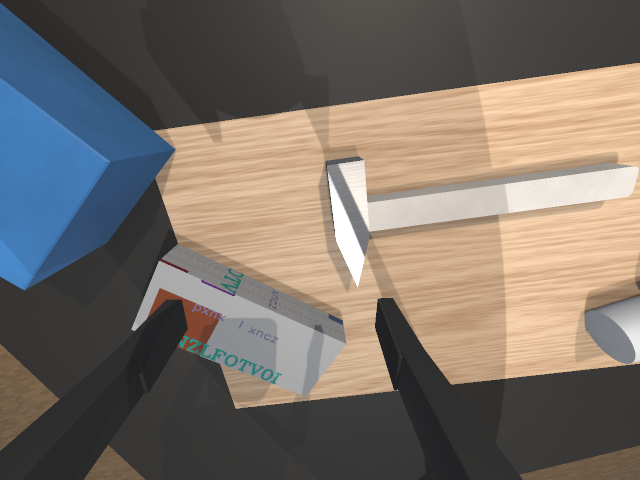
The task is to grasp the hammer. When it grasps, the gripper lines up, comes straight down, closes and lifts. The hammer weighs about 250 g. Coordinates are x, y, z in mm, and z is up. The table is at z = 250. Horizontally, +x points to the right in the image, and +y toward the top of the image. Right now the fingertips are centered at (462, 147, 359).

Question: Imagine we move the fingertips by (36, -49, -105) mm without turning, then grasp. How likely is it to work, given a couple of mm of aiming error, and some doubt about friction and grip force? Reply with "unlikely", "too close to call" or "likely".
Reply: too close to call
